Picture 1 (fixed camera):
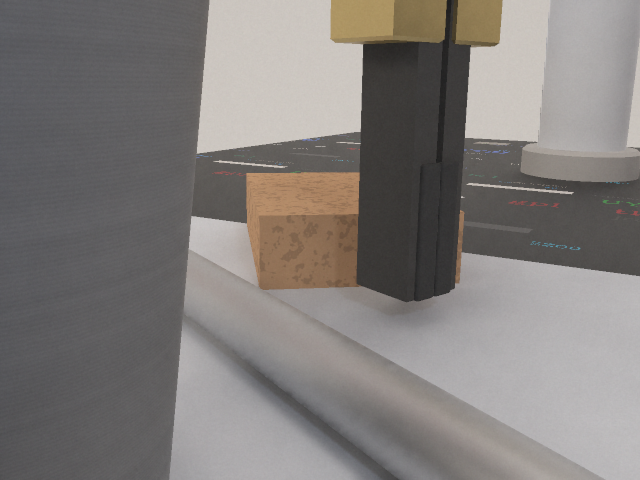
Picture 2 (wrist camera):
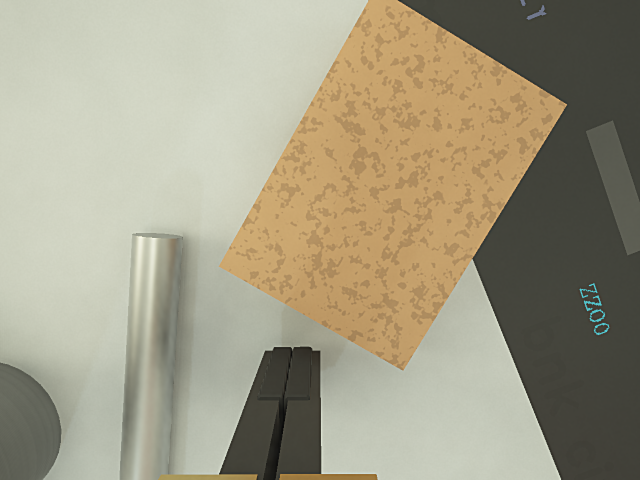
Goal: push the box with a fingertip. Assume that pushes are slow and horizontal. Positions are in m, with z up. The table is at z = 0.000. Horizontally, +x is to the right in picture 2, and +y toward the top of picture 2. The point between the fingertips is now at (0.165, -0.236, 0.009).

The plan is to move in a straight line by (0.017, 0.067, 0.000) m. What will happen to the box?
It slides, and turns clockwise by about 10° (seen from above).

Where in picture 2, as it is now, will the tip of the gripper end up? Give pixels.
(337, 203)

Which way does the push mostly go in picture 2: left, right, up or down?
up
